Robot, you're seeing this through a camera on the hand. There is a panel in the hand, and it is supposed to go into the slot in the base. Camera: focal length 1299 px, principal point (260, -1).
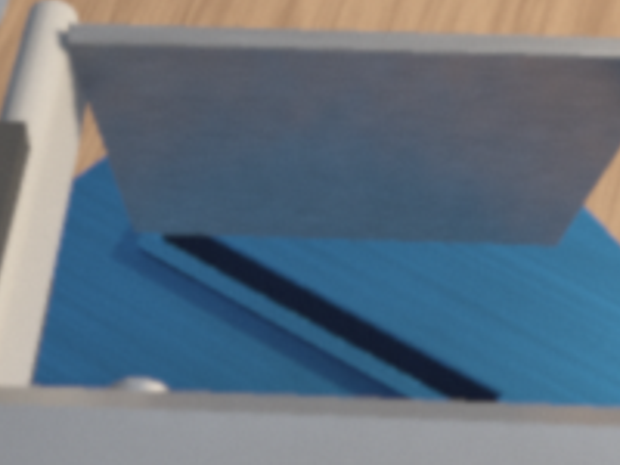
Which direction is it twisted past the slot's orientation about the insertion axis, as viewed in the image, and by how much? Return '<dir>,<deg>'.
counterclockwise,27
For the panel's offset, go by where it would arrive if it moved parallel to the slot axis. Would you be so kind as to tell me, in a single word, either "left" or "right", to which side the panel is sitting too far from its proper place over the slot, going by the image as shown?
right
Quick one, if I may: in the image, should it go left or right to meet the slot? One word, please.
left
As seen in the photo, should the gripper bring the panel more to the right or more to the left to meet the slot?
It should bring it more to the left.
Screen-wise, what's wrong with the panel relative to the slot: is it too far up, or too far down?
It's too far up on the screen.
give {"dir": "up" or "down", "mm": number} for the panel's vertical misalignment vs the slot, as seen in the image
{"dir": "up", "mm": 2.9}
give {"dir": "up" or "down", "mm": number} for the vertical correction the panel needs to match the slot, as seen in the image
{"dir": "down", "mm": 2.9}
